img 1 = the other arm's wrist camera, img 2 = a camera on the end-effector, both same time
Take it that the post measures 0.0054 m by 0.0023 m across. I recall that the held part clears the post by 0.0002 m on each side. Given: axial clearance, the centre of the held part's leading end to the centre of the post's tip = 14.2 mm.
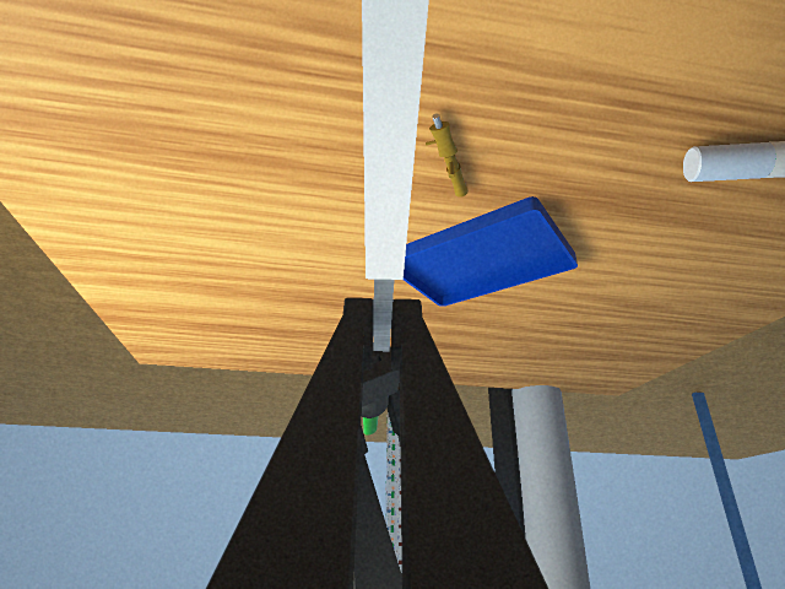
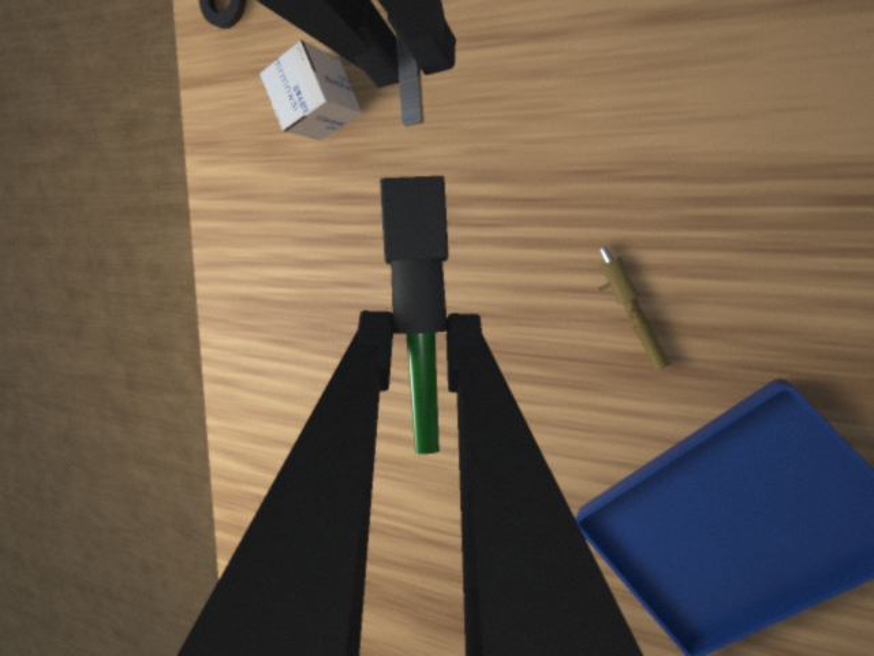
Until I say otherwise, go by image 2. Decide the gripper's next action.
Roll the held part 26.0° counterclockwise, as seen from its back end. Move the held part 1 mm right and 4 mm towards the camera. Then guide it straight on.
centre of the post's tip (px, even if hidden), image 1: [381, 348]
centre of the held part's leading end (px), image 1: [373, 360]
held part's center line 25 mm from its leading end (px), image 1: [371, 388]
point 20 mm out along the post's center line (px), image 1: [380, 374]
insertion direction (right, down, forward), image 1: [0.04, -0.57, -0.82]
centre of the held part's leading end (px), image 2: [412, 182]
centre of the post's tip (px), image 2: [413, 124]
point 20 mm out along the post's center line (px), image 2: [418, 200]
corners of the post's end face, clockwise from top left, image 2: [404, 125], [419, 122], [422, 123], [406, 127]
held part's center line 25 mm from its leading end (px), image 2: [417, 274]
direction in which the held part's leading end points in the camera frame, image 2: [-0.05, -1.00, -0.03]
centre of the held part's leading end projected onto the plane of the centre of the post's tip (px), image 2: [408, 129]
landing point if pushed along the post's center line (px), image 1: [373, 340]

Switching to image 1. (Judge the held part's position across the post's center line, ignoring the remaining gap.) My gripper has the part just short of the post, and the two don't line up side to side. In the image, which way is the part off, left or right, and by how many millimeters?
Left, 3 mm

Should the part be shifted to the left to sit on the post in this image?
No

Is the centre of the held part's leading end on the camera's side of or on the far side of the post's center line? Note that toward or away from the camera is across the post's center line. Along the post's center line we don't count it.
far side

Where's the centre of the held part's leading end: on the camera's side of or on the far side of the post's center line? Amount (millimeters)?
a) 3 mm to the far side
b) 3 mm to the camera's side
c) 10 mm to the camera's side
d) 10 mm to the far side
a
